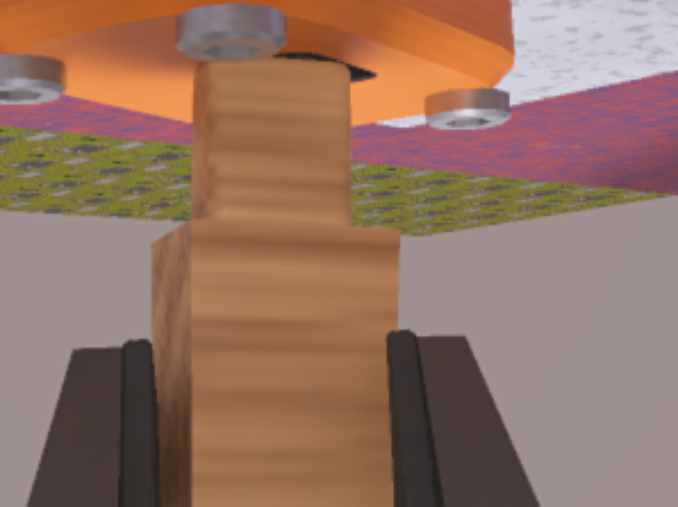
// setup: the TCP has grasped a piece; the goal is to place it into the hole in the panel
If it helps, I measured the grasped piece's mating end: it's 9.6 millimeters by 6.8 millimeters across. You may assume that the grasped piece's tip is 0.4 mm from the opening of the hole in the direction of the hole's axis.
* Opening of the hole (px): (299, 72)
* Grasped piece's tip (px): (271, 70)
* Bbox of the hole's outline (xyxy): [211, 50, 383, 92]
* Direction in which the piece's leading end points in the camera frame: [0.01, -0.98, 0.21]
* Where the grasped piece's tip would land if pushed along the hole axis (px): (270, 64)
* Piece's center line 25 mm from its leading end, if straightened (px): (285, 458)
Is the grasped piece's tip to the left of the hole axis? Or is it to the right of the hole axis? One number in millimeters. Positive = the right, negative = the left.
-2
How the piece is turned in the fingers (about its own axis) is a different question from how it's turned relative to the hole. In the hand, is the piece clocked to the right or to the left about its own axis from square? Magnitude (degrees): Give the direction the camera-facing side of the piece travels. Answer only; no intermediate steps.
Right, 13 degrees
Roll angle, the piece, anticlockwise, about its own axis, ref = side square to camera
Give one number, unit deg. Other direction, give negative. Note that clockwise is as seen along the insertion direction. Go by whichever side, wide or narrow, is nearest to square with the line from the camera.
-16
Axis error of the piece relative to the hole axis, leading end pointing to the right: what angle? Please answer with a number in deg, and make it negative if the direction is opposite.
2
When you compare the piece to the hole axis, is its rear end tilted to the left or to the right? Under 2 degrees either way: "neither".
Left
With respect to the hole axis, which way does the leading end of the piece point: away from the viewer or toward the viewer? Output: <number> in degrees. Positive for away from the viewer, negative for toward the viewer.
1
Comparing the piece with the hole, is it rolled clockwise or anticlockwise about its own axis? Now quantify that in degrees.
Anticlockwise, 40 degrees
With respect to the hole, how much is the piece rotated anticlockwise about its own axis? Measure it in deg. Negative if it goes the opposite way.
40
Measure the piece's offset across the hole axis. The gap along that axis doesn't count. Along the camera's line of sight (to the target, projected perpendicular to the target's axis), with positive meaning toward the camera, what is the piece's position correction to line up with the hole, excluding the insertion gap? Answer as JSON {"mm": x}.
{"mm": -3}
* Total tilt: 3 degrees
